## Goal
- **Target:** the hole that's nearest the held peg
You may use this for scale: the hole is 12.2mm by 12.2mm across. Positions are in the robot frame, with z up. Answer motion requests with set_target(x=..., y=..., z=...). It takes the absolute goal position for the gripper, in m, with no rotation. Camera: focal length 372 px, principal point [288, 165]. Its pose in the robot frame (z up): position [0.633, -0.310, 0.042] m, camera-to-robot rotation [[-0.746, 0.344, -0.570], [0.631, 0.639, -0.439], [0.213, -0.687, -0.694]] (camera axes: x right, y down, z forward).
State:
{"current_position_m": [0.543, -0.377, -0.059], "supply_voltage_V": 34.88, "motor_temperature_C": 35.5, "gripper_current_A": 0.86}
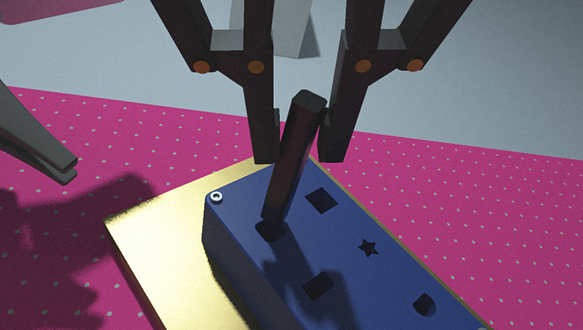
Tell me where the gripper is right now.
[0.543, -0.377, -0.059]

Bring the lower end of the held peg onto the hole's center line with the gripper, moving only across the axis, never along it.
set_target(x=0.547, y=-0.374, z=-0.059)

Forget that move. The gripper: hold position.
set_target(x=0.543, y=-0.377, z=-0.059)

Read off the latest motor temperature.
35.5 C
